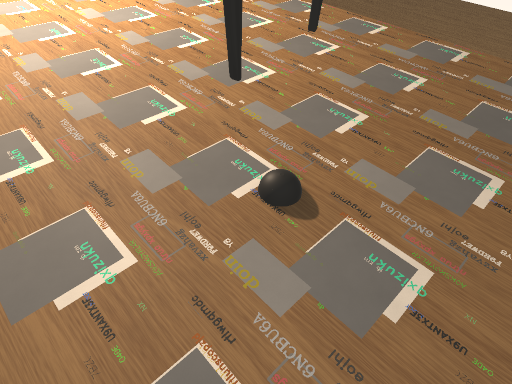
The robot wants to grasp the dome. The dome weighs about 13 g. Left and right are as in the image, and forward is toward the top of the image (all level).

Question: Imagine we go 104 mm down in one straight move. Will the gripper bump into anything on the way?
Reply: No
